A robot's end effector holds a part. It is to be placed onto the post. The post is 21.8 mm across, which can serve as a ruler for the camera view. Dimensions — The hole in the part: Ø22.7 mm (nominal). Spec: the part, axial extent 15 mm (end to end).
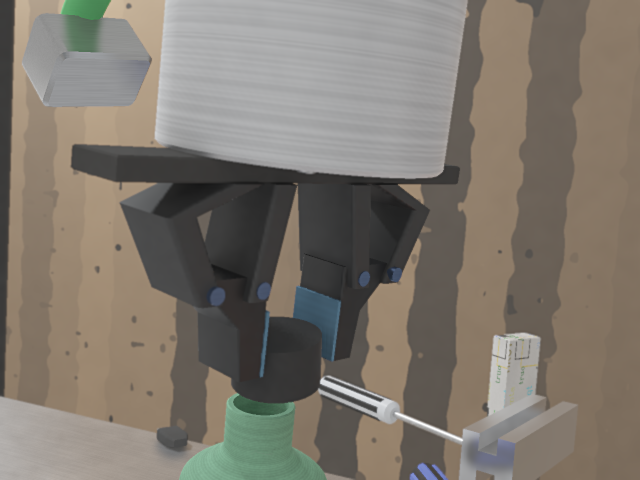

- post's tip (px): (261,403)
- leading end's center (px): (275,382)
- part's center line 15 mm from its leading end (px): (276,335)
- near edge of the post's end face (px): (259,417)
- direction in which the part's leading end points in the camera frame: [-0.03, 0.96, 0.29]
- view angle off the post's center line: 66°
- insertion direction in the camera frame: [-0.10, 0.97, 0.20]
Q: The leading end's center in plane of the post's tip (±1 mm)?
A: no
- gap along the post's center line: 13.5 mm
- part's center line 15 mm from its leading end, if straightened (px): (280,333)
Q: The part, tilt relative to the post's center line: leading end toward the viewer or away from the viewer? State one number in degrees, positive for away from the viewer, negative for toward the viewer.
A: 5
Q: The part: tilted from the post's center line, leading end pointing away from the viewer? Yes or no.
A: yes
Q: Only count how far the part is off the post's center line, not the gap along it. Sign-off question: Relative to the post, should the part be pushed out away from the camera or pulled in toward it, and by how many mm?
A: Out away from the camera, 14.9 mm
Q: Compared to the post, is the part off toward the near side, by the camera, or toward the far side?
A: Toward the near side, 14.9 mm.
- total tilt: 6°
